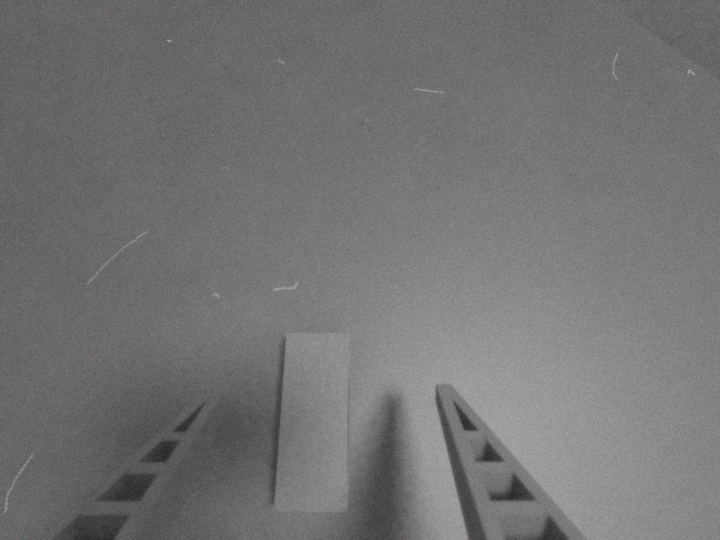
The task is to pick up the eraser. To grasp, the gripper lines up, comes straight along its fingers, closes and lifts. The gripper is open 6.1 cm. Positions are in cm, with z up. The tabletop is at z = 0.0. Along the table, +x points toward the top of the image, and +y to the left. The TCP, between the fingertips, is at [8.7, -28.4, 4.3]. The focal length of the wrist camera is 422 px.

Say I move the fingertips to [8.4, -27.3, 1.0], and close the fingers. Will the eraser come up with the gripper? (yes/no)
yes

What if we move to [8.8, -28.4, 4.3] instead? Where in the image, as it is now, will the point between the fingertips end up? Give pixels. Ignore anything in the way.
[332, 387]

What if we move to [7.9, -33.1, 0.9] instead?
[467, 424]

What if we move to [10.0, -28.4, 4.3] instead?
[333, 348]

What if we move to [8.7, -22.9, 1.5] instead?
[184, 400]
